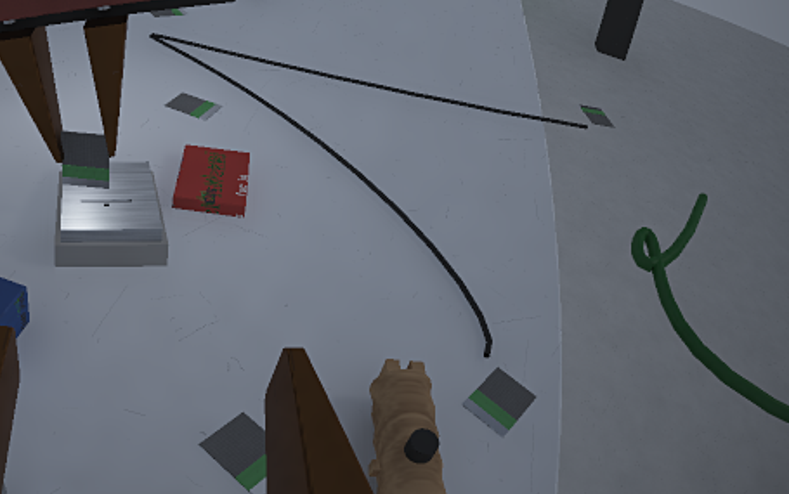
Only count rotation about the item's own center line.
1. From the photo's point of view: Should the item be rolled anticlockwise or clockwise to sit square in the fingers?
Anticlockwise

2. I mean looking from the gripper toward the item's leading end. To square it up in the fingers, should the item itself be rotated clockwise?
No
